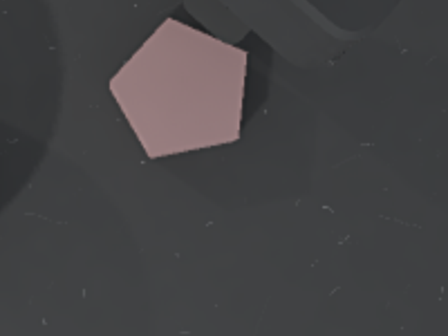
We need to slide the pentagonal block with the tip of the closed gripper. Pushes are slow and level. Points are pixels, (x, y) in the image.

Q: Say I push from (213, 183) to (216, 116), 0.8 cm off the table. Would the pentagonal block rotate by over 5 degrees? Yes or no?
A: Yes
